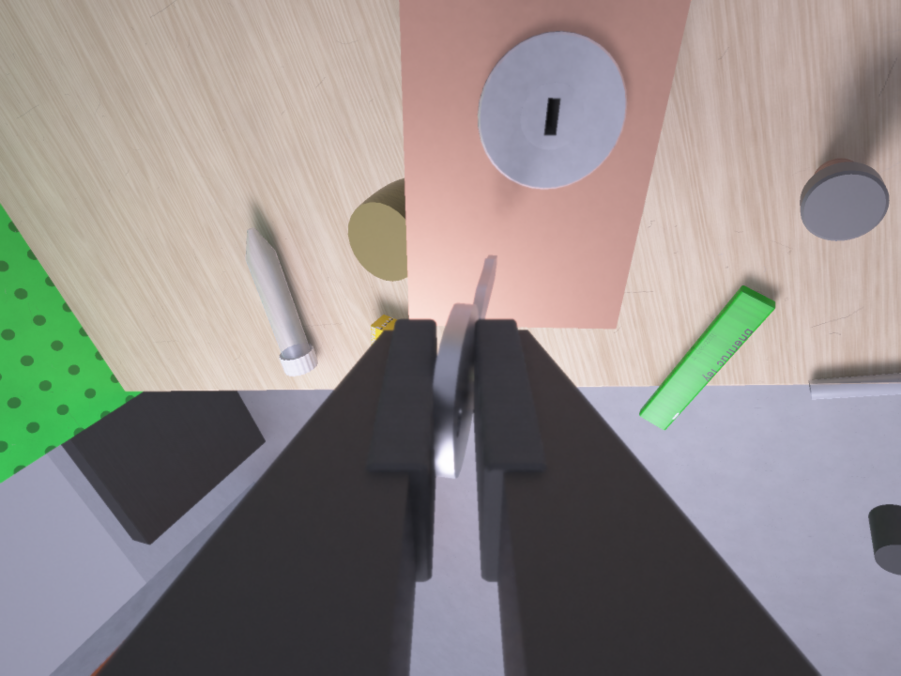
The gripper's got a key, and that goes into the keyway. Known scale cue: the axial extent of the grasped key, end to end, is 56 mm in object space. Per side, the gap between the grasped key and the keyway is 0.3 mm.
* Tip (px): x=492, y=259
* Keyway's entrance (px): x=552, y=117
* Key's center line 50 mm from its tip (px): x=450, y=416
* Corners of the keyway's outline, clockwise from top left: x=547, y=97, x=560, y=97, x=556, y=135, x=543, y=135
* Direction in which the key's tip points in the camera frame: [0.18, -0.56, 0.81]
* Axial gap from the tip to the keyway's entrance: 5.4 mm
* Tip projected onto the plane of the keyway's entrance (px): x=491, y=248
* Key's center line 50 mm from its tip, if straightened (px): x=513, y=419
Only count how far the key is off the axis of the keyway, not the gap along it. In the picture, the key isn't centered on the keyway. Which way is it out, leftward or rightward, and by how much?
Leftward, 19.4 mm
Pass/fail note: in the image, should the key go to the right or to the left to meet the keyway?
To the right
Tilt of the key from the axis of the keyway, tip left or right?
Right
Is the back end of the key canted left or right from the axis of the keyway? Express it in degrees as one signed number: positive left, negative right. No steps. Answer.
9
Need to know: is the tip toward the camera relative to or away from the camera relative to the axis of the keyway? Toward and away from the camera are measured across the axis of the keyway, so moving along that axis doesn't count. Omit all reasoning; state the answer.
Away
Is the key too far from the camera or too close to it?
Too far from the camera, by 22.4 mm.
